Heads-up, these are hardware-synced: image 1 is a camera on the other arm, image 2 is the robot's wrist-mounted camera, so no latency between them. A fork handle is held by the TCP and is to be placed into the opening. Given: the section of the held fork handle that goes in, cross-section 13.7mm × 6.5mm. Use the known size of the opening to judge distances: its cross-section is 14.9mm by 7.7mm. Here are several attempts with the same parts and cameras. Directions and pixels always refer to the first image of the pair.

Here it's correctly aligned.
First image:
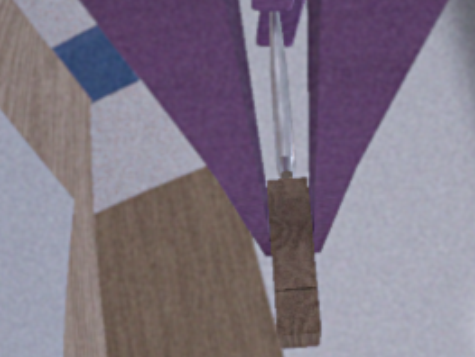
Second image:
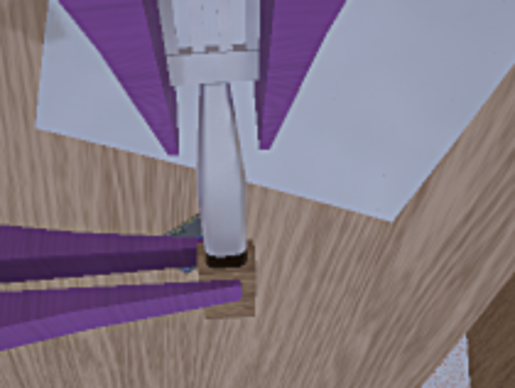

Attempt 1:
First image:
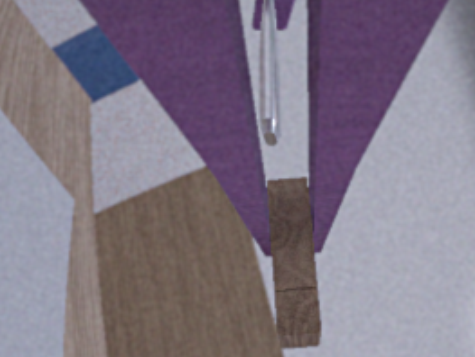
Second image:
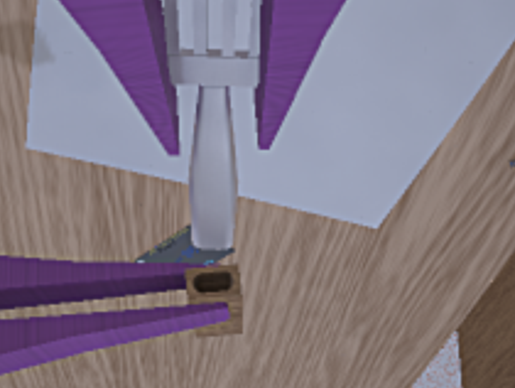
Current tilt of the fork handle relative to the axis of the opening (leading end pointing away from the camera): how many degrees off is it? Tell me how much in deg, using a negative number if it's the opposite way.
-2
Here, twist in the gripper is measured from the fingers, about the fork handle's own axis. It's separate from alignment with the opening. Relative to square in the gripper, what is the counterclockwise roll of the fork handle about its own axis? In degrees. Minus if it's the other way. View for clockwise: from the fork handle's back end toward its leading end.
-6
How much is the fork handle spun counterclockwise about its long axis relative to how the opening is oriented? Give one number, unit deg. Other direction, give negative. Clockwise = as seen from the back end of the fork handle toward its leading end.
-7
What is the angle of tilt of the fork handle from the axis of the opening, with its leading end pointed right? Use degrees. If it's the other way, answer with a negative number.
-2

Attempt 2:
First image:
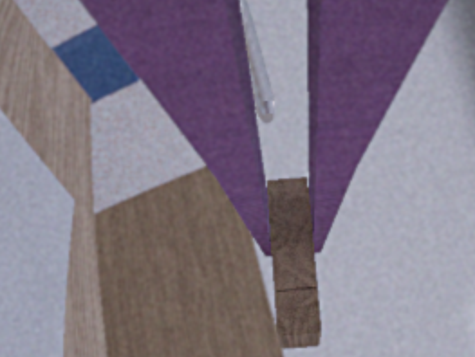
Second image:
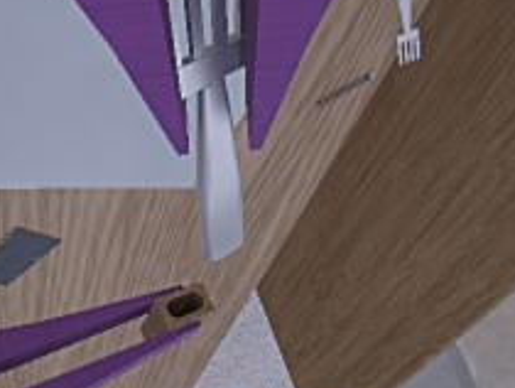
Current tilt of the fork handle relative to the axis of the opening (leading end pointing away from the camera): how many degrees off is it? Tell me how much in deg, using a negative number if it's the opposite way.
12
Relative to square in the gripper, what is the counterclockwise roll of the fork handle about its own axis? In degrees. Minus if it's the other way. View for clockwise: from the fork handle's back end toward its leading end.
29
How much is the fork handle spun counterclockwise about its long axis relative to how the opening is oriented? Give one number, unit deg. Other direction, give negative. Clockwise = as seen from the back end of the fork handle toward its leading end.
6
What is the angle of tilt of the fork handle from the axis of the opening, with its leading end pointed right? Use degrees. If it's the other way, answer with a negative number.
9

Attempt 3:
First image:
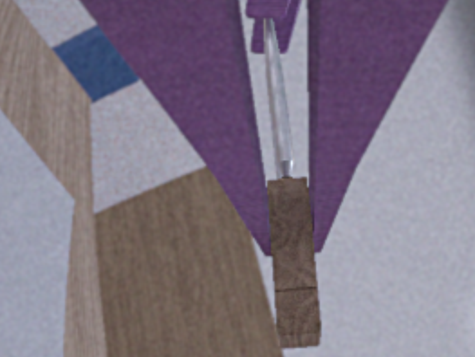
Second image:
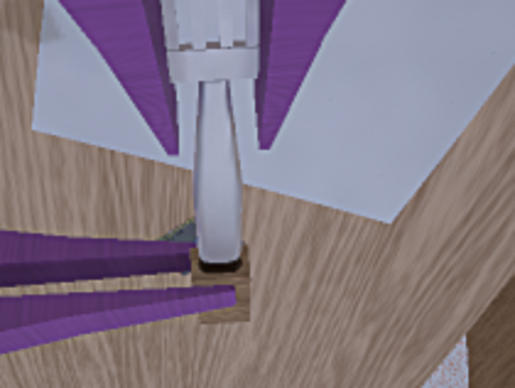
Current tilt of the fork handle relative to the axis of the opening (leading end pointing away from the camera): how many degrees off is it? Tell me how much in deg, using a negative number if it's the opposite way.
-1
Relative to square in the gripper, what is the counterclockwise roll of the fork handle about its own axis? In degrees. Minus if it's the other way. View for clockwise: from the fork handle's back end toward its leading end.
0
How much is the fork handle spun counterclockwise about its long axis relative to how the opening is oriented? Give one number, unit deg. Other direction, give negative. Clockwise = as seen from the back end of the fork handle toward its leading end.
0
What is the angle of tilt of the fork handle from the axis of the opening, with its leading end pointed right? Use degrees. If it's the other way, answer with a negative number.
2

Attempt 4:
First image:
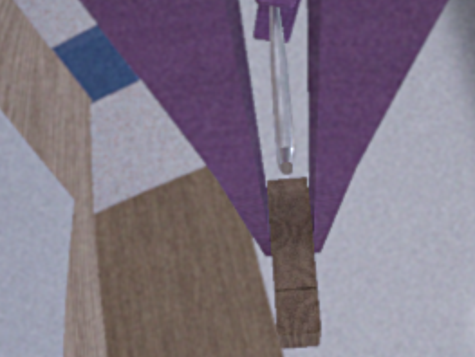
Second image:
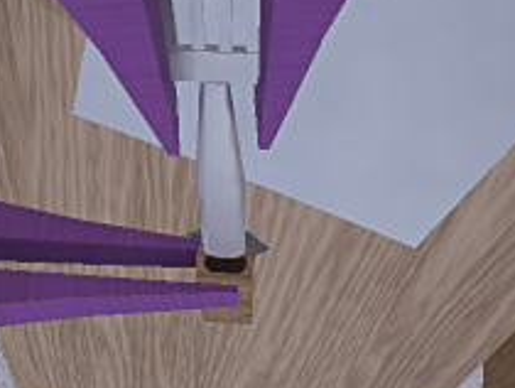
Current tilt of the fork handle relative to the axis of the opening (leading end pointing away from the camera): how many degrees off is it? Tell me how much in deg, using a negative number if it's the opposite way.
0
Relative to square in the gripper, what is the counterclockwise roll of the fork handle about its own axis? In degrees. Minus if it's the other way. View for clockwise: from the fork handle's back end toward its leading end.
-7
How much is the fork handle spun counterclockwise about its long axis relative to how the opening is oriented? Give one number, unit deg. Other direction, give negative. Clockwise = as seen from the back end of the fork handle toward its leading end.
0
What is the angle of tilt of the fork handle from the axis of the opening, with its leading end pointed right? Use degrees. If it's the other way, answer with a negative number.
0

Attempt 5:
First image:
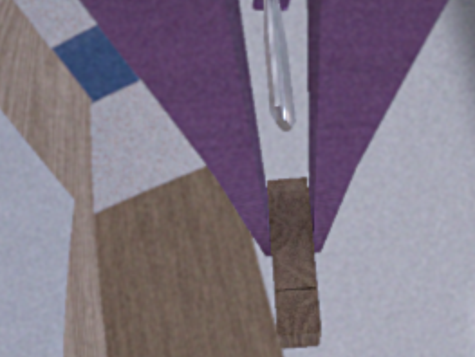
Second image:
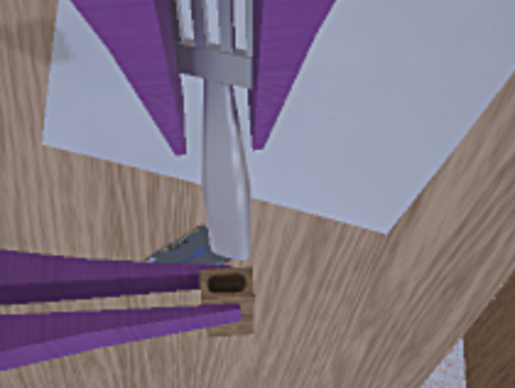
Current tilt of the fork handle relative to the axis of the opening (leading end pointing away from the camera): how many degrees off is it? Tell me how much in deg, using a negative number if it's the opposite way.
1
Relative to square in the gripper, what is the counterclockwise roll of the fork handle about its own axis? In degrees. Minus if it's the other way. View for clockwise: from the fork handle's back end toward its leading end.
-21
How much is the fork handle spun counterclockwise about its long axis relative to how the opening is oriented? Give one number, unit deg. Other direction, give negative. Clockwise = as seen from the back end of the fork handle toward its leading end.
-21
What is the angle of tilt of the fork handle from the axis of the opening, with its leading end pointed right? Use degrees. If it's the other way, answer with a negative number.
1
